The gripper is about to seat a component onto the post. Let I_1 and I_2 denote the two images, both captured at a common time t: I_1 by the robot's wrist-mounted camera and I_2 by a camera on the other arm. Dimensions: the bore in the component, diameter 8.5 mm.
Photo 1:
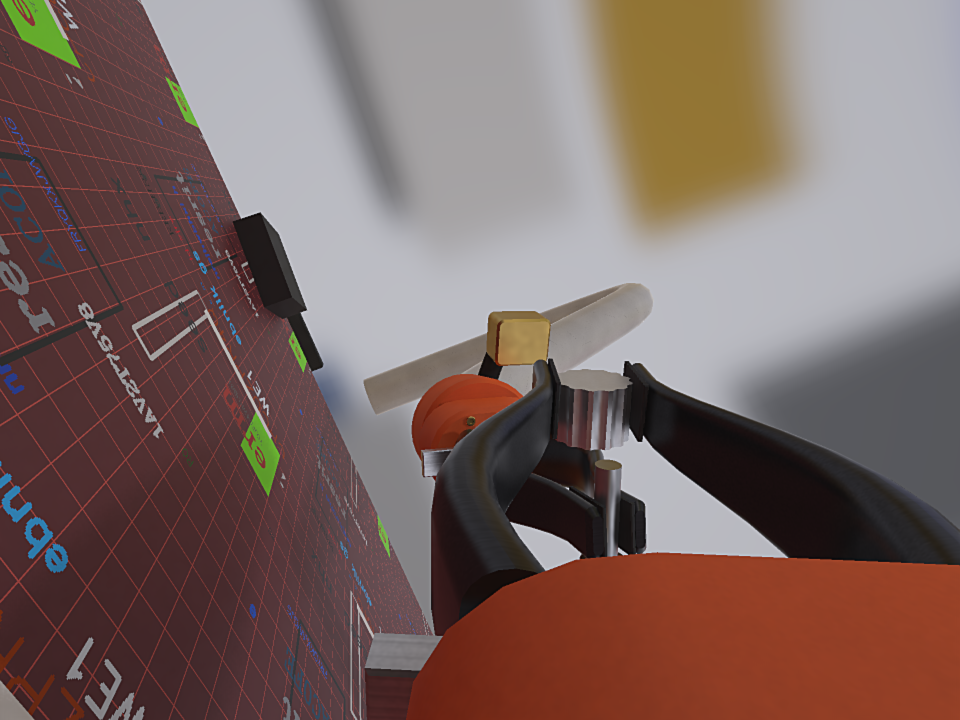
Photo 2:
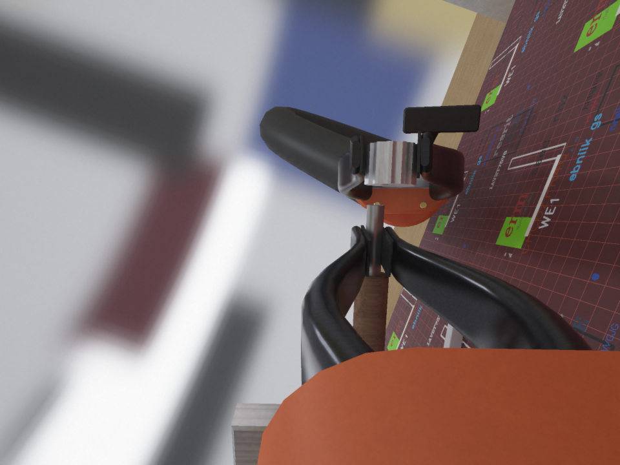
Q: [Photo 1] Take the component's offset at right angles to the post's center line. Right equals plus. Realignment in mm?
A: 6 mm
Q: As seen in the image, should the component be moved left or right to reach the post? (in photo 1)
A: Right
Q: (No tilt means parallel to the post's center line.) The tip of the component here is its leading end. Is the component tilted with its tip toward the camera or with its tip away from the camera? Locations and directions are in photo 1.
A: It's tilted 2° with its tip away from the camera.
